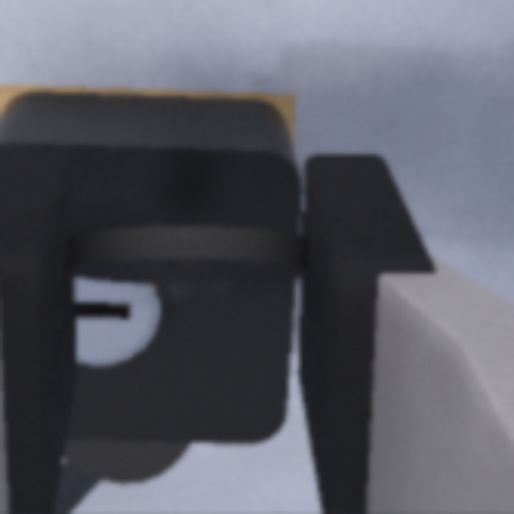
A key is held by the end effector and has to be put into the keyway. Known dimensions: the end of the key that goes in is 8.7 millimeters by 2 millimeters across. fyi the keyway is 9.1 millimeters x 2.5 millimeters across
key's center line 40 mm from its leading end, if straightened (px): (190, 456)
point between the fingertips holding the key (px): (187, 271)
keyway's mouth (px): (96, 310)

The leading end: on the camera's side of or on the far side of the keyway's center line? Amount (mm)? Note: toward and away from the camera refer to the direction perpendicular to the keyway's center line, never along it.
camera's side, 7 mm

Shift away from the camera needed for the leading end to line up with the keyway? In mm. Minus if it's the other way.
7

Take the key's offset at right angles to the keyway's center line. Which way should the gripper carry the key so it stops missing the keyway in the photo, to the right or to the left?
It should carry it to the left.

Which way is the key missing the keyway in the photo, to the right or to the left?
It's missing it to the right.
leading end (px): (190, 292)
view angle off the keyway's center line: 25°

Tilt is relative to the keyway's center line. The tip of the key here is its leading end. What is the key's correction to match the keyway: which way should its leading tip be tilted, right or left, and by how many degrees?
Left, 3 degrees

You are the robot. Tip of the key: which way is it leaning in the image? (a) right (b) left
a
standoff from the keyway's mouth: 8 mm

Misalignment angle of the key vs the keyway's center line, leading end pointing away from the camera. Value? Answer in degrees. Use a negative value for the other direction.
29

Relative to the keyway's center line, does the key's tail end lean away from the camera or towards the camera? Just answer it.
towards
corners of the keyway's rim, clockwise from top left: (62, 300), (130, 302), (130, 319), (62, 317)
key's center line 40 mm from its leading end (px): (187, 254)
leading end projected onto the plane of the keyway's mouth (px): (189, 268)
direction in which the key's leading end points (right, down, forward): [0.01, 0.19, 0.98]
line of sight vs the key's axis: 5°
